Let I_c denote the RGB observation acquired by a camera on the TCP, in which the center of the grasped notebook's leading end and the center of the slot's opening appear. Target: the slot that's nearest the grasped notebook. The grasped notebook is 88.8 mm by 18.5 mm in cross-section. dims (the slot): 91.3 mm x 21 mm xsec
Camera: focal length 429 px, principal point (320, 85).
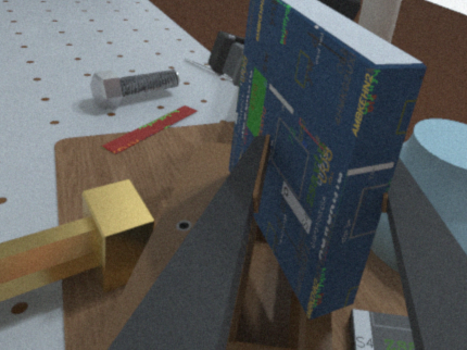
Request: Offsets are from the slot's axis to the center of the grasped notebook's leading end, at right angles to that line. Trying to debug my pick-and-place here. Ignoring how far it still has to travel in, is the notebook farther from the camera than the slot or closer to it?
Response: Farther

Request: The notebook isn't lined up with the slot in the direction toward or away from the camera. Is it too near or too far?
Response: Too far

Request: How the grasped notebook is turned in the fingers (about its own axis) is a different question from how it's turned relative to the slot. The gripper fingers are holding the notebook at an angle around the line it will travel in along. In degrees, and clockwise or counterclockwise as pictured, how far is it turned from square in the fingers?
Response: 29.1 degrees, counterclockwise

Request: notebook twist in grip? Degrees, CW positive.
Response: -29.1°

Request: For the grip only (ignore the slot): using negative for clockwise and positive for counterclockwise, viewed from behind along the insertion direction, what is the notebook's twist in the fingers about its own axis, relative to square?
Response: 29.1°

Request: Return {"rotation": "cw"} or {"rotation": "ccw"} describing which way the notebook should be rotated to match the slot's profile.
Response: {"rotation": "cw"}

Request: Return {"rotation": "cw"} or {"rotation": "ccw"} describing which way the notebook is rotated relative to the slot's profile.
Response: {"rotation": "ccw"}
